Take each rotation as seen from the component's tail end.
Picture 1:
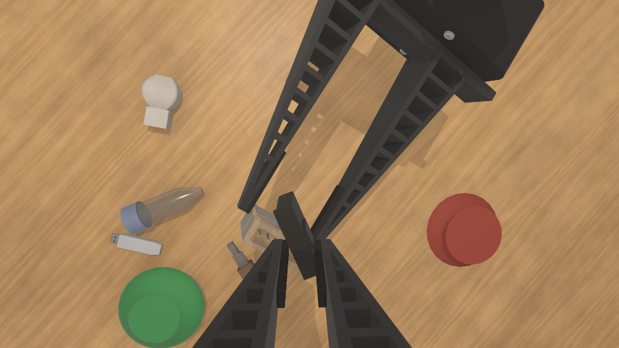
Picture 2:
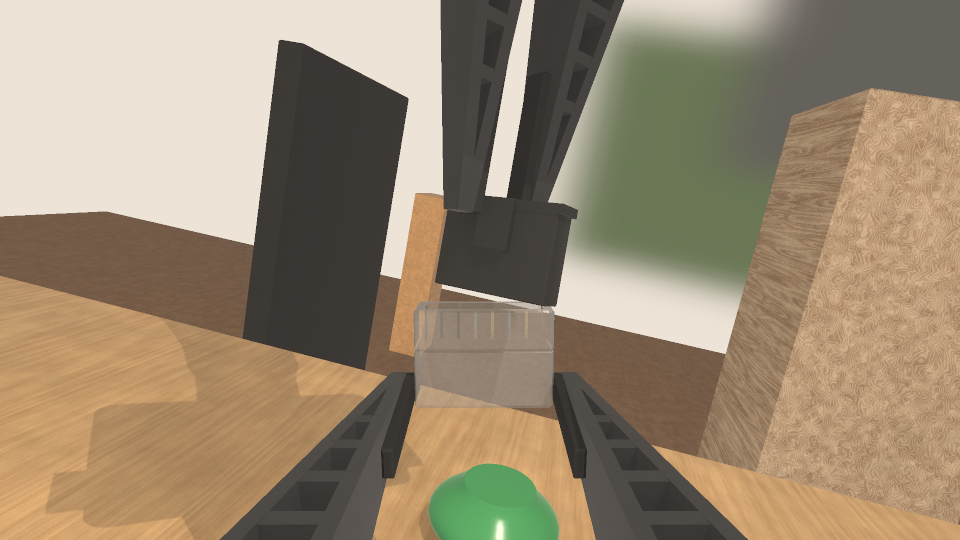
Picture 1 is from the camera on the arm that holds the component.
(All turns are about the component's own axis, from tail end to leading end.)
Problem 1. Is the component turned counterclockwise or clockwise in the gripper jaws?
counterclockwise
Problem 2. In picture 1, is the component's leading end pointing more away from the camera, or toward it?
away
